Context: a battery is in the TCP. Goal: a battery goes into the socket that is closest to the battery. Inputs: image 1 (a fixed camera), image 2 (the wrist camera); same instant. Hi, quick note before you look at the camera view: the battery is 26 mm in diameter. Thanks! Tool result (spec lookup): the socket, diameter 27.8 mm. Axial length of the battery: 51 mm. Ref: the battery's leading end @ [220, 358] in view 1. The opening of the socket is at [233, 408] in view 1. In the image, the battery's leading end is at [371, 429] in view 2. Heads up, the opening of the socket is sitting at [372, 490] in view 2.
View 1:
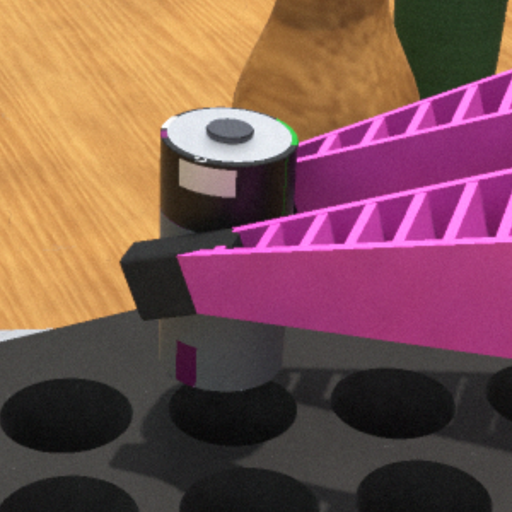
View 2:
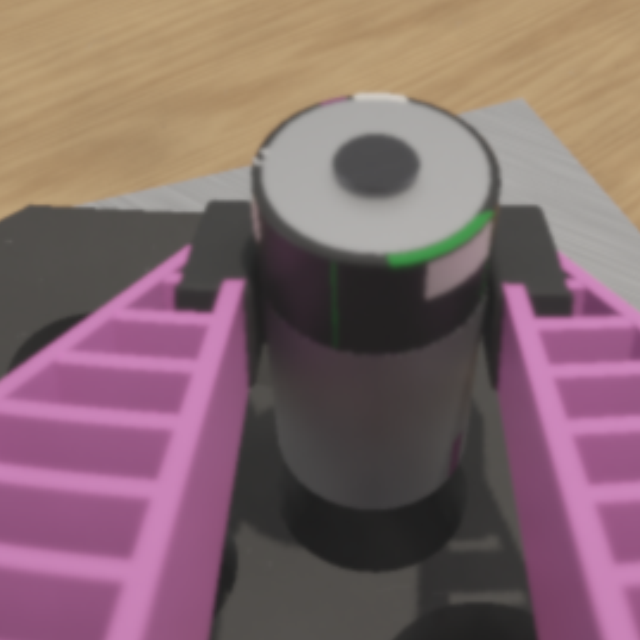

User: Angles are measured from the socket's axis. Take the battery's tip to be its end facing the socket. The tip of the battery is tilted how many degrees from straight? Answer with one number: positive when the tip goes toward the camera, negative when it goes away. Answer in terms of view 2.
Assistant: -1.7°
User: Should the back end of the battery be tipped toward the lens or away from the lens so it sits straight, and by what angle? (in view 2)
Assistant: Away from the lens, 1.7°
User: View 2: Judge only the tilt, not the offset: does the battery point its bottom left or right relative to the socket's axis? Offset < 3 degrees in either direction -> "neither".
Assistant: neither
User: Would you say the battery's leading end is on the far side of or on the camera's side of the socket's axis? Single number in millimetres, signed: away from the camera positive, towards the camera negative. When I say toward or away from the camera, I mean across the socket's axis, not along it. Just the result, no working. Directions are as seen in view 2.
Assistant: 3
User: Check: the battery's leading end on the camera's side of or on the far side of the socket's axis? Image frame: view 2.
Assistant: far side
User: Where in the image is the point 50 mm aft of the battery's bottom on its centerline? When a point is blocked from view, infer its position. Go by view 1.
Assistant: [229, 134]
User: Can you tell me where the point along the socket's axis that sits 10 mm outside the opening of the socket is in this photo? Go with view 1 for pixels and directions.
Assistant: [233, 369]
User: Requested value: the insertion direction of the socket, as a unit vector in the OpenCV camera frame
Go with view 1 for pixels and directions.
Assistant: [-0.07, 0.77, 0.63]
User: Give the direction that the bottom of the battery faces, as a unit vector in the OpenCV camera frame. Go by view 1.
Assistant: [-0.10, 0.77, 0.63]
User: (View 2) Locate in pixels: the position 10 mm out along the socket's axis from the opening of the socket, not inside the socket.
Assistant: [372, 454]
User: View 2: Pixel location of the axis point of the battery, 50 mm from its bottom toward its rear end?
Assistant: [376, 169]
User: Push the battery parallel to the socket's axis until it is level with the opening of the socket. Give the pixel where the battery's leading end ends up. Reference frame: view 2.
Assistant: [371, 474]
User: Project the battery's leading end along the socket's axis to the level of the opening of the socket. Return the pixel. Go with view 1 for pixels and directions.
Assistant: [220, 406]
